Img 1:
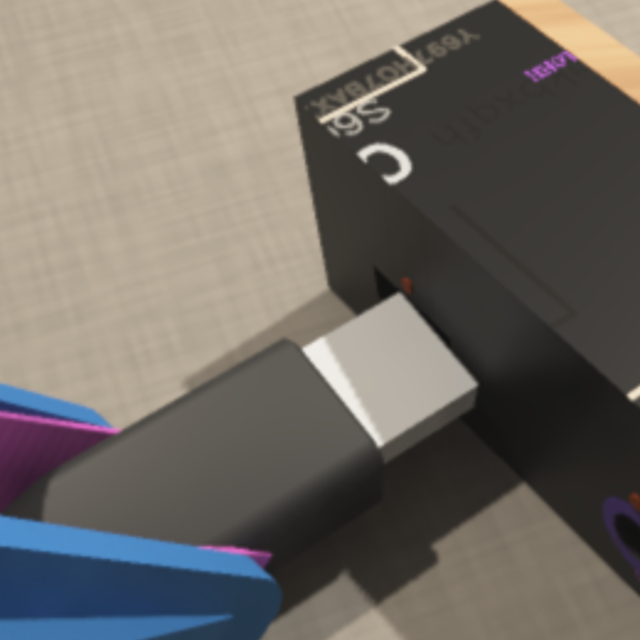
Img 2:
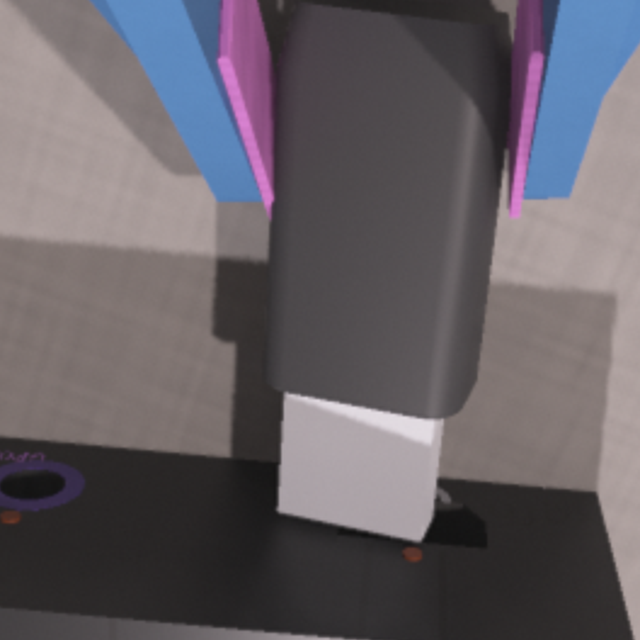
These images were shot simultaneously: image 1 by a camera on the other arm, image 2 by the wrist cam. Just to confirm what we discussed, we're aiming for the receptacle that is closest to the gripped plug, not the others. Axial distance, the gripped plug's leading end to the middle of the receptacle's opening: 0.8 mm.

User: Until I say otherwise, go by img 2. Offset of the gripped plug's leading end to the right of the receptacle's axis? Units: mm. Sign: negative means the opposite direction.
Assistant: -5.9
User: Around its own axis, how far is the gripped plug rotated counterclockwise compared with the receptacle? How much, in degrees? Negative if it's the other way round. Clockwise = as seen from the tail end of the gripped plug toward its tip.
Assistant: -12.9
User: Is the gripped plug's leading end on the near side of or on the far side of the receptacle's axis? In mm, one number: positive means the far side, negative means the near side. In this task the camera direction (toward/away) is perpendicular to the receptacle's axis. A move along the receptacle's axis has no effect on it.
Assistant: 0.0
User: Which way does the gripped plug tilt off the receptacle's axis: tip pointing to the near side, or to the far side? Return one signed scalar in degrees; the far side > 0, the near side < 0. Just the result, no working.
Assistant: 0.0
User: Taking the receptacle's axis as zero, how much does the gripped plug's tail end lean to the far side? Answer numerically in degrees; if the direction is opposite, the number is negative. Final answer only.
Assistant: 0.0
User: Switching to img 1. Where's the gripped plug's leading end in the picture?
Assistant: (436, 356)
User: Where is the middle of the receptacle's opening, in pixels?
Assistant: (413, 325)
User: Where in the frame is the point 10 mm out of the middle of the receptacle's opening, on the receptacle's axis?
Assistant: (347, 364)
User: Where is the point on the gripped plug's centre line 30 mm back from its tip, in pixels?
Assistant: (226, 484)
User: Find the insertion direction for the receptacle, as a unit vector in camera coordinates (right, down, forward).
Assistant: [0.76, -0.49, 0.42]
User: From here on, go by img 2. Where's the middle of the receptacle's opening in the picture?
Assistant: (413, 519)
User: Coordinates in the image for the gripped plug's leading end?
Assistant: (360, 508)
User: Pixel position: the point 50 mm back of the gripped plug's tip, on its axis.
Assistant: (401, 33)
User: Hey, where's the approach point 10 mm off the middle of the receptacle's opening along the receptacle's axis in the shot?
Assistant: (422, 437)
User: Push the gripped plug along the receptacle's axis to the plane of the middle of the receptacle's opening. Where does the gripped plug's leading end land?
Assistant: (359, 514)
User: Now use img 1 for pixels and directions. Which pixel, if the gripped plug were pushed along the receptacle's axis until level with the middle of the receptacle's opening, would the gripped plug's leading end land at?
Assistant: (441, 353)
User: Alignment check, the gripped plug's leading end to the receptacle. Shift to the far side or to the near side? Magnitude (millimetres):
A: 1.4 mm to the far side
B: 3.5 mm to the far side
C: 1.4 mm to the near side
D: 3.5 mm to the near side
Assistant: B
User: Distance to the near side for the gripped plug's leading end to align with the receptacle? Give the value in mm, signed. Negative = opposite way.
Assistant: -3.5
